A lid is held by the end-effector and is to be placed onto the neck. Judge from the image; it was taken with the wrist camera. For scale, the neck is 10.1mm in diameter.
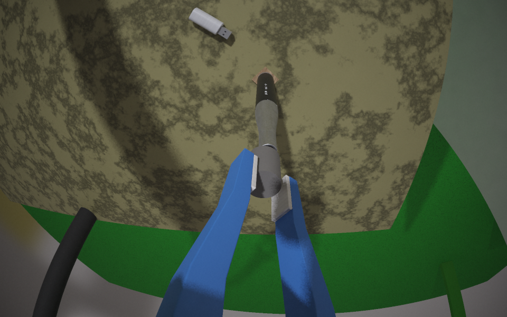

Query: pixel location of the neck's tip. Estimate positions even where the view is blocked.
(267, 152)

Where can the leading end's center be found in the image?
(263, 159)

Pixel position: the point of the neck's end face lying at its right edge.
(277, 152)

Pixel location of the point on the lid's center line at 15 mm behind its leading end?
(263, 177)

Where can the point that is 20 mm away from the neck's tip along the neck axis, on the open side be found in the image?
(268, 176)

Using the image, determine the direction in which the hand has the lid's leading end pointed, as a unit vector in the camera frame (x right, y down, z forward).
[0.05, -0.59, 0.81]

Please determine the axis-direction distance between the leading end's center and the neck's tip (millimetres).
1.2

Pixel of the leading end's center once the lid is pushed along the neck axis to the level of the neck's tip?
(263, 157)

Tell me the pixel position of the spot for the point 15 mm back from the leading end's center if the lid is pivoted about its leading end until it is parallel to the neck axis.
(263, 177)

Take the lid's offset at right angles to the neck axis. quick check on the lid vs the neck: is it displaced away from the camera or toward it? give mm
away from the camera, 3.4 mm

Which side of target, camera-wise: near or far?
Far.

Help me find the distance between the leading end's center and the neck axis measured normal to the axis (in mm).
4.0
